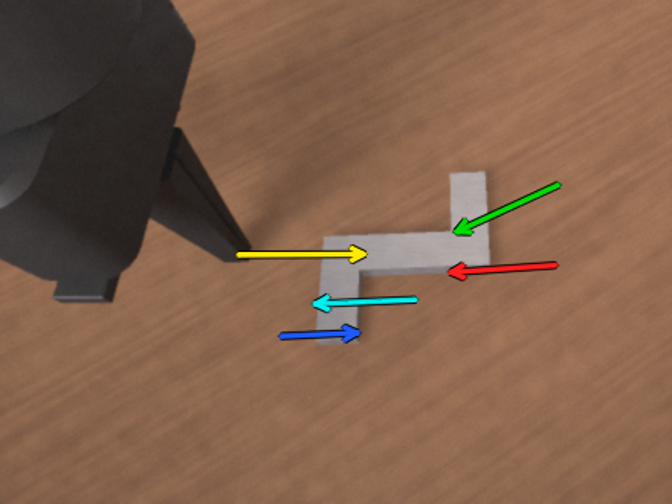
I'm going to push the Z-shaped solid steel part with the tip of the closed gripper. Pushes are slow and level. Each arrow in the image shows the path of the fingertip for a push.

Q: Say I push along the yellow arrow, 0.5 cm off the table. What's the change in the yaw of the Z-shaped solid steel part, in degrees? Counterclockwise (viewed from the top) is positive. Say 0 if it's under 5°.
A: 0
